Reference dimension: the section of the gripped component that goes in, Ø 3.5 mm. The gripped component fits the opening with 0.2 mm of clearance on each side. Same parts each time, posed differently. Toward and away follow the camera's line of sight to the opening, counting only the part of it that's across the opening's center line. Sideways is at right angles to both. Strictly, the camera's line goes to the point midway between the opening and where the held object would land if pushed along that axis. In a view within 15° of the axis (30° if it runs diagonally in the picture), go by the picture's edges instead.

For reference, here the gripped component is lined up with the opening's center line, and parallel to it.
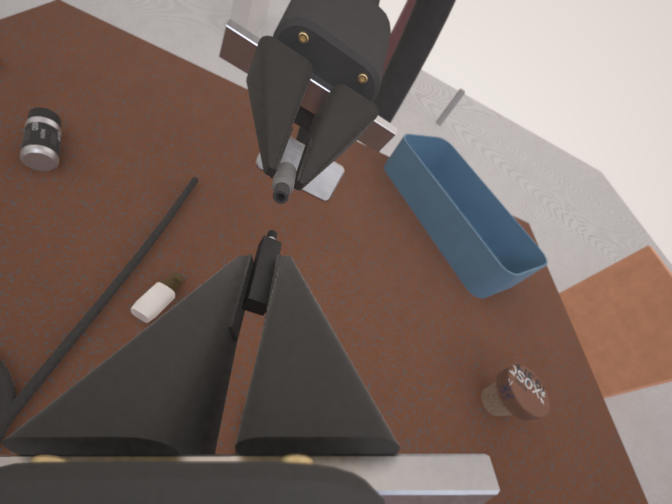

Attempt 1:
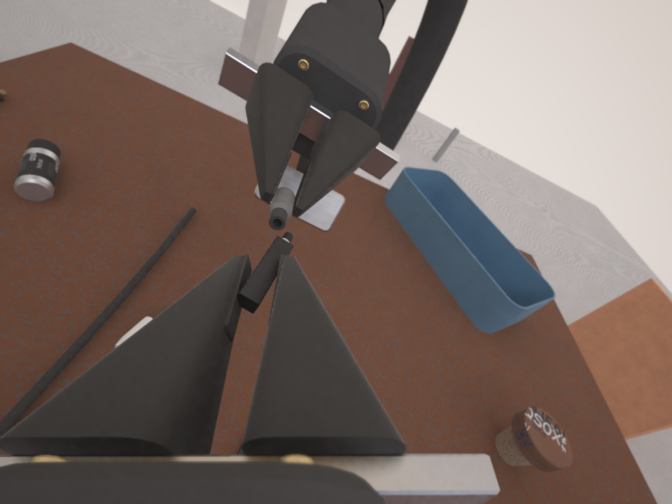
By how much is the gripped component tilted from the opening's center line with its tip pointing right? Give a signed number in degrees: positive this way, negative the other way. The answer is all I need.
+13.5
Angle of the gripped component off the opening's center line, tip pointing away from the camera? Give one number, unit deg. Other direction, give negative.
-7.5
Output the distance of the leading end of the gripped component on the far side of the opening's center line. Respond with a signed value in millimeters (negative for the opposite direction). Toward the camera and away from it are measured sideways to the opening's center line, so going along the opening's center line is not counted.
-1.9

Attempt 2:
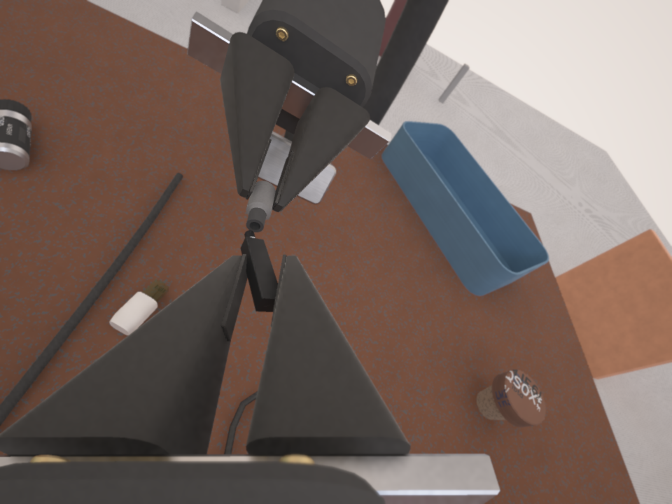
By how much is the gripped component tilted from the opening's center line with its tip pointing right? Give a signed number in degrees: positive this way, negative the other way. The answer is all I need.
-18.8
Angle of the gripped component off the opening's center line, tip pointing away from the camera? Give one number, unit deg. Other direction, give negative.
+8.6

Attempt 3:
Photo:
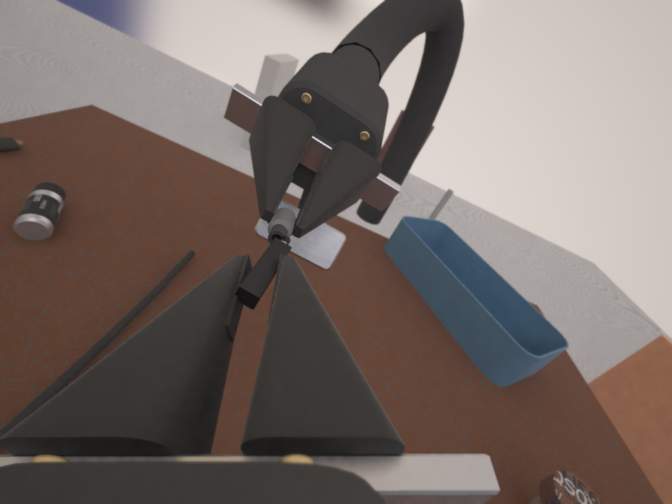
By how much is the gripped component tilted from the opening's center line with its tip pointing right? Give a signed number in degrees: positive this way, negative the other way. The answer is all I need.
+9.0
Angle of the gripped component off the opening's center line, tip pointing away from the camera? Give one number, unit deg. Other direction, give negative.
-10.8
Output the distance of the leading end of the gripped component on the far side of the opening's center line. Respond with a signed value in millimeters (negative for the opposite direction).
-1.4

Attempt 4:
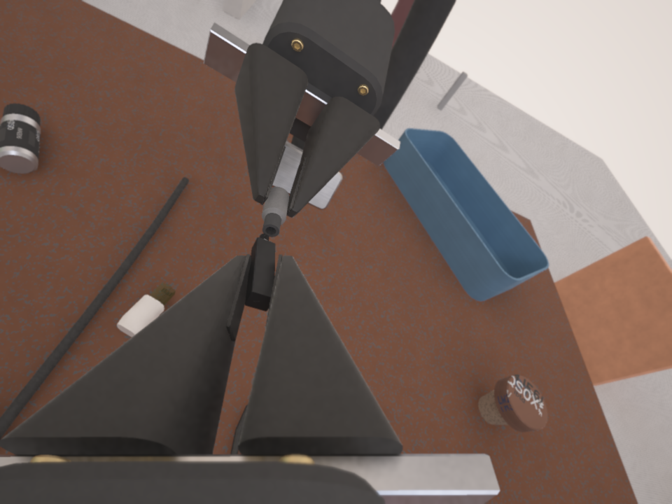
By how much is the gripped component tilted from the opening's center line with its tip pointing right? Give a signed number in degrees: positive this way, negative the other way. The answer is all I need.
-4.8
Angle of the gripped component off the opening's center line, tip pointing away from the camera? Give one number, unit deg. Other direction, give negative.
+11.0
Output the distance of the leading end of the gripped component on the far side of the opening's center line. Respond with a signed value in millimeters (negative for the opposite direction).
-0.5

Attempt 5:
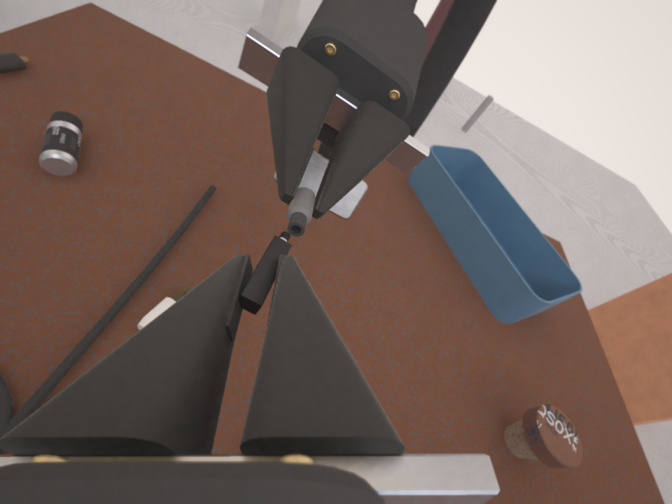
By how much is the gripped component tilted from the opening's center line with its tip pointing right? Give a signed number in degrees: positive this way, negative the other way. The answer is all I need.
+8.0
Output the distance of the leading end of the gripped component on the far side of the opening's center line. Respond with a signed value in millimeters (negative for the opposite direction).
+1.0

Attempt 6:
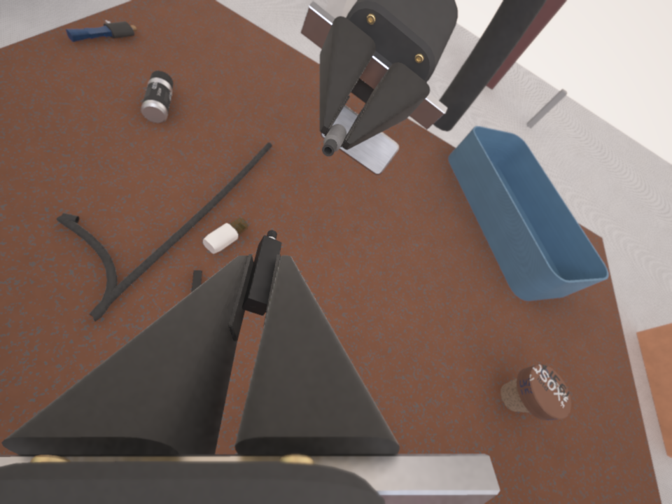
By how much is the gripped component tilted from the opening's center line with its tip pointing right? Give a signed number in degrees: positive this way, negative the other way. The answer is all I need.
-11.4
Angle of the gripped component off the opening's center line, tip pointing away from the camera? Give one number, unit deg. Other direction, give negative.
+8.3

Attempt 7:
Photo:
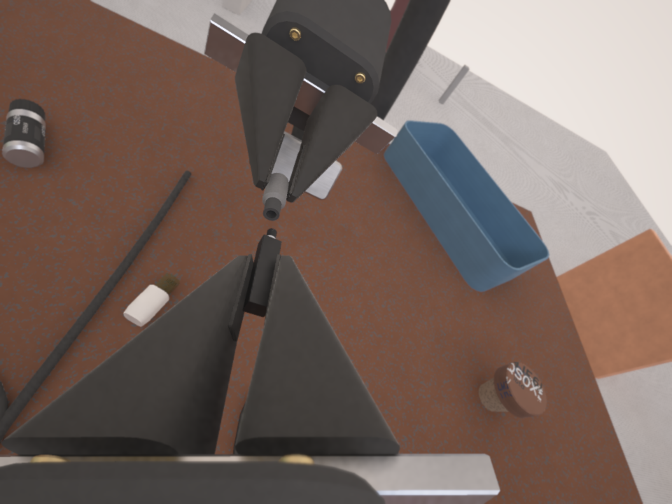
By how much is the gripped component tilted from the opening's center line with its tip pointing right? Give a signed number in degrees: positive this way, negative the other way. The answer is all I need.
0.0
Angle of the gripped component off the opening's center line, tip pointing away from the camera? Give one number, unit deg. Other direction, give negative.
0.0
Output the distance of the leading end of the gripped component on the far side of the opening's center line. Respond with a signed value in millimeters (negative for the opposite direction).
-2.6
